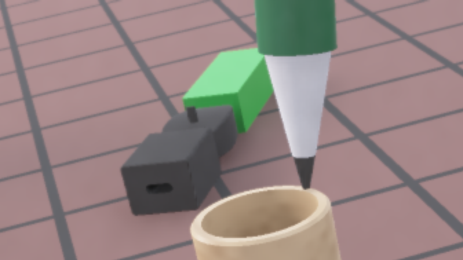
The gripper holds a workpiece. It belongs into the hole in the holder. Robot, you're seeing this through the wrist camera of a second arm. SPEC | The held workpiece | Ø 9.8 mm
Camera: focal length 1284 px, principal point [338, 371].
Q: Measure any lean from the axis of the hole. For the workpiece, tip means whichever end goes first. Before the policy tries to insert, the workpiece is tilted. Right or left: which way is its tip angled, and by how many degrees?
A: Left, 7 degrees
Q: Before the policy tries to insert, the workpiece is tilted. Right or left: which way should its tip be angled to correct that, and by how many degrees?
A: Right, 7 degrees
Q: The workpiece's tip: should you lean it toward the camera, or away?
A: away
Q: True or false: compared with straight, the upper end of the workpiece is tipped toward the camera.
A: False
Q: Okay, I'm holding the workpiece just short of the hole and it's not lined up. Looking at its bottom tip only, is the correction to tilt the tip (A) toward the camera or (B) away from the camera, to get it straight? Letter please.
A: B
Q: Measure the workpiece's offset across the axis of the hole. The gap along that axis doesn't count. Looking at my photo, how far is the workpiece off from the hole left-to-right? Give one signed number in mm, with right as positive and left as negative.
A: +6.4 mm
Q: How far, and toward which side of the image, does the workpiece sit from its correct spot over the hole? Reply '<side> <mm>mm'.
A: right 6.4mm
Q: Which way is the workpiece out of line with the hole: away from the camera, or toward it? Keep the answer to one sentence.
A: It is out of line away from the camera.
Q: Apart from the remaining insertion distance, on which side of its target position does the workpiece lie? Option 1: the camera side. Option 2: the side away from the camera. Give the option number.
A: 2
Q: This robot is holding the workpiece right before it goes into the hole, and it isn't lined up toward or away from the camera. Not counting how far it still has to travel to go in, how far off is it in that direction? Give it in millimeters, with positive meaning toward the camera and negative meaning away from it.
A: -4.5 mm
